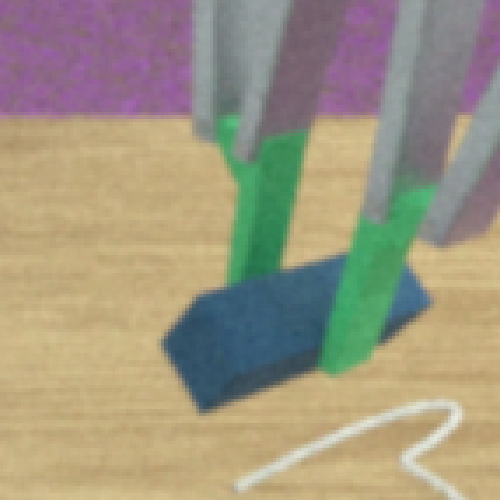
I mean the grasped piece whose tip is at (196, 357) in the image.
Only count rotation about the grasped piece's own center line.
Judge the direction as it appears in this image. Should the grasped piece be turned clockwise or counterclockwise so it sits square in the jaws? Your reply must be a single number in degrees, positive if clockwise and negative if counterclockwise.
-30
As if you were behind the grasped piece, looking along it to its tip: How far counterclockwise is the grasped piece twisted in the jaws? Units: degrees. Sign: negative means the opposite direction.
30
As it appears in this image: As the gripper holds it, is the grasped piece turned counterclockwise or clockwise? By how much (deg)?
30 degrees clockwise
